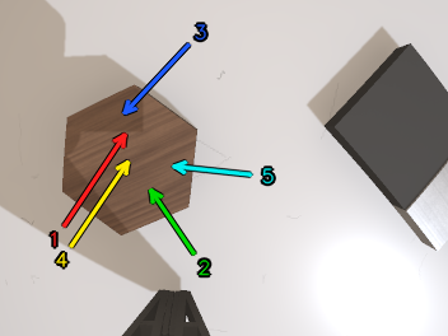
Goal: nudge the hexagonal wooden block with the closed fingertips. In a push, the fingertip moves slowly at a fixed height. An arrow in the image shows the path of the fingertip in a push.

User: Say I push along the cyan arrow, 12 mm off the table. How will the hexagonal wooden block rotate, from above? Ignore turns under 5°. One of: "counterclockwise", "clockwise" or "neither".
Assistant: neither
